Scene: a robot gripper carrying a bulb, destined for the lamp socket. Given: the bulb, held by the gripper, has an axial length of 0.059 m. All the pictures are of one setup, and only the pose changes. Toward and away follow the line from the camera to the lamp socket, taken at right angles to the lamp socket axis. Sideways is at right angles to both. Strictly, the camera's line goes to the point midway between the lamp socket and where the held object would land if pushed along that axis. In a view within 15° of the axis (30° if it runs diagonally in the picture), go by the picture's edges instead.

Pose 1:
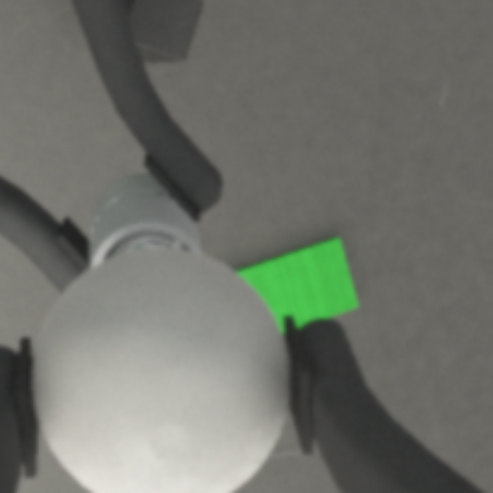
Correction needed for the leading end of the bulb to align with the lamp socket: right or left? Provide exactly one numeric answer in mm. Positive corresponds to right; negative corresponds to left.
0
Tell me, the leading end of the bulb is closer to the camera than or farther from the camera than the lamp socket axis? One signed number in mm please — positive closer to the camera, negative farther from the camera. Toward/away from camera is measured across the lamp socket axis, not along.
+1
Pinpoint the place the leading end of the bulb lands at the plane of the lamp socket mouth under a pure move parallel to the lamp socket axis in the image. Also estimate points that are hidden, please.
(148, 273)

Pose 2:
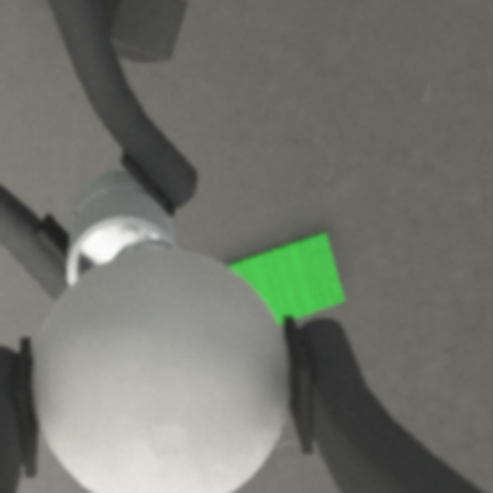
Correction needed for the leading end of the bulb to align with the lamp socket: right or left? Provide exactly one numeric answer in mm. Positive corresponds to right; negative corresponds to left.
-5
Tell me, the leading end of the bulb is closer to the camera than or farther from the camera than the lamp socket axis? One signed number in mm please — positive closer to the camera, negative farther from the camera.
+2
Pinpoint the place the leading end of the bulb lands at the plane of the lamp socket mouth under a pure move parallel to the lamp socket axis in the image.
(147, 258)

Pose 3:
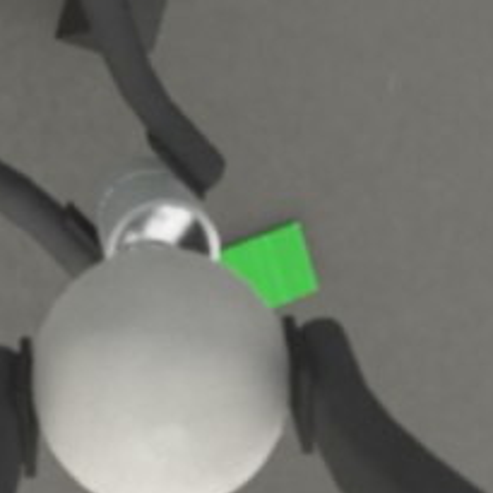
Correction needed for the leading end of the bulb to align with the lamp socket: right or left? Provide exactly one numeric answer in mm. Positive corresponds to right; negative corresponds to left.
+4
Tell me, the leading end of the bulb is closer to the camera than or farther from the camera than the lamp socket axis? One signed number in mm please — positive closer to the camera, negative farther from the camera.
0
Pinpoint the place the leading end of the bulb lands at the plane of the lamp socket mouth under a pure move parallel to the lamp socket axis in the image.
(143, 261)

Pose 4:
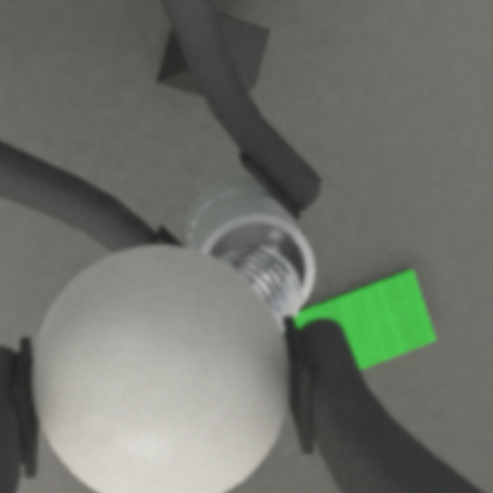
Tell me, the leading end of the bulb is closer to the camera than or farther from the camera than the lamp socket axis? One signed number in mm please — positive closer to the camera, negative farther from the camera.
-2
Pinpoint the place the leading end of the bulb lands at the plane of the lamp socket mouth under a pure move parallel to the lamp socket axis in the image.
(256, 280)

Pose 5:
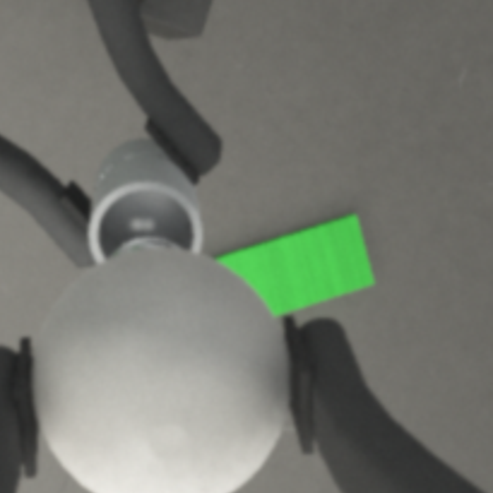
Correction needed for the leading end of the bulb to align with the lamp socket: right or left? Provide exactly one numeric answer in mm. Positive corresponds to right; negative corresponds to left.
-1
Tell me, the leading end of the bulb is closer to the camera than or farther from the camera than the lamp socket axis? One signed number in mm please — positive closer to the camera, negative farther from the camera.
-4
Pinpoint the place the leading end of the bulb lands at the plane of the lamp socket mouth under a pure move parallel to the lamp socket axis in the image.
(148, 256)

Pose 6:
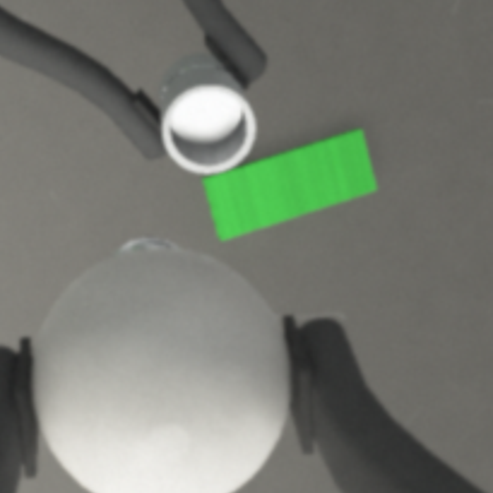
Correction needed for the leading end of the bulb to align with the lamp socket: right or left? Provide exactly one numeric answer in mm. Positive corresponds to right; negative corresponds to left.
+16
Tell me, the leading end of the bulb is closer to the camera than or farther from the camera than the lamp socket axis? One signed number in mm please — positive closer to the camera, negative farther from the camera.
-4
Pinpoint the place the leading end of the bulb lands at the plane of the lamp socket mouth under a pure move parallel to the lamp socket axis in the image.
(142, 155)
